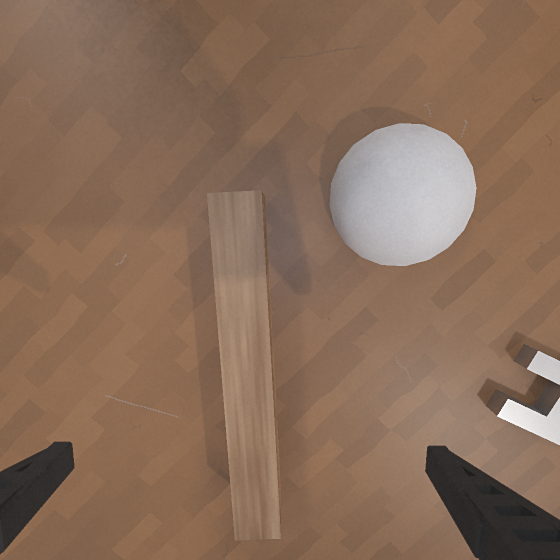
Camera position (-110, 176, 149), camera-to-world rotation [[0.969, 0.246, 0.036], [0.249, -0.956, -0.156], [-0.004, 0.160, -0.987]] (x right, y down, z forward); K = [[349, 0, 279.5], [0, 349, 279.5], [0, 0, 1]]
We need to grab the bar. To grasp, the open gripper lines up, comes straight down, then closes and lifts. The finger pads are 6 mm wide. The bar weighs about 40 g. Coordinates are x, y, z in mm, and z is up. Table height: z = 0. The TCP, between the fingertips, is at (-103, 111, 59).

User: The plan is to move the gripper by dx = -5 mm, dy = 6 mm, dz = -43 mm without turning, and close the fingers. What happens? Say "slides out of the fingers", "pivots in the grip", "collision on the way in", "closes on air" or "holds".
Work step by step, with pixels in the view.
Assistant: Open fingertips: (127, 370) and (375, 372)
Their height above the table: 16 mm
Way in: clear.
The fingers overlap it by 9 mm from their tips.
Width at the pads: 18 mm
Once gripped, the pads press on it head-on.
Weight: about 40 g
Center of mass: (250, 366), 1 mm horizontally from the middle of where it's gripped
The pads can hold that.
Answer: holds

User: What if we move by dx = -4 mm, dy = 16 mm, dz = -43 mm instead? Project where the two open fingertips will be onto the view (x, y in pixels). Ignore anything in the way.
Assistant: (134, 346) and (385, 348)

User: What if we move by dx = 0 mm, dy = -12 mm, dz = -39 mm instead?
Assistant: (127, 416) and (376, 419)
